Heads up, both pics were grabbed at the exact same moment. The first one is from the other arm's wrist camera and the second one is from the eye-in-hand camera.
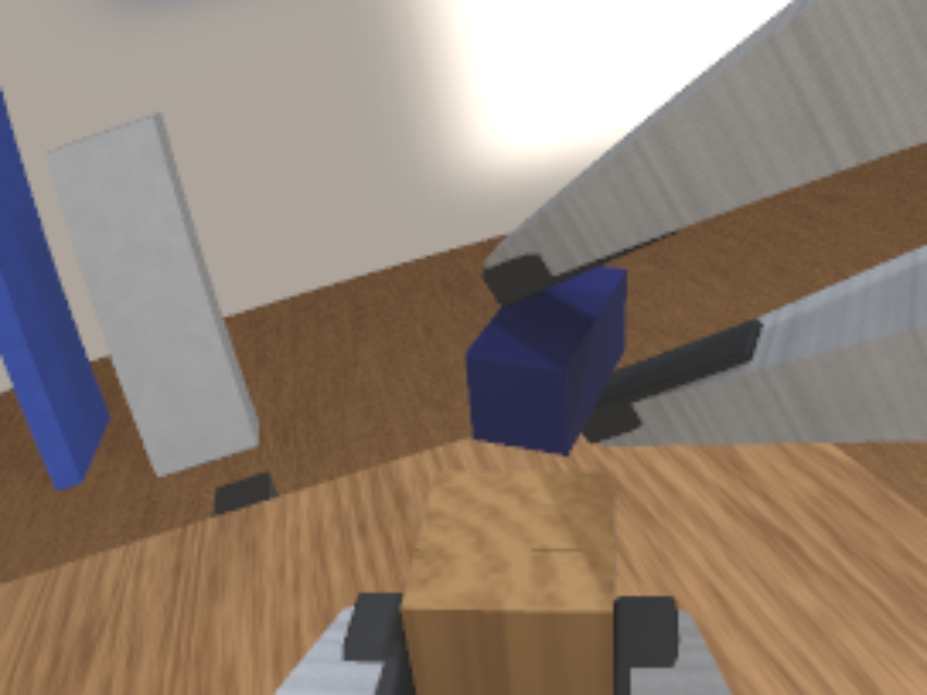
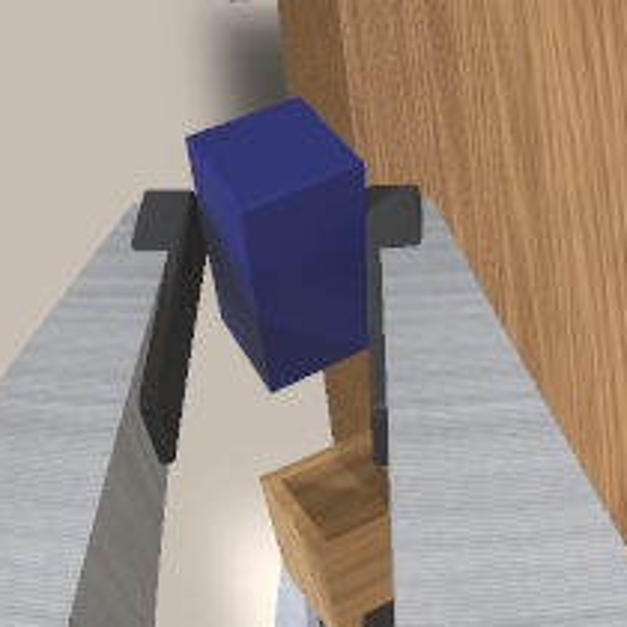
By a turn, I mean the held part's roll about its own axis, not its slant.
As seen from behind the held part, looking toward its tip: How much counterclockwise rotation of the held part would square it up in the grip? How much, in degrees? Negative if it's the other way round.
-31
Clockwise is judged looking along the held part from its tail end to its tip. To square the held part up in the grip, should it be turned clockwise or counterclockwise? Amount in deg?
clockwise, 31 deg
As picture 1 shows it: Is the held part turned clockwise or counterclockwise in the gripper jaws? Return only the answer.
clockwise
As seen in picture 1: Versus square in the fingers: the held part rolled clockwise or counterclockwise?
clockwise
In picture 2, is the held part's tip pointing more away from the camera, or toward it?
away
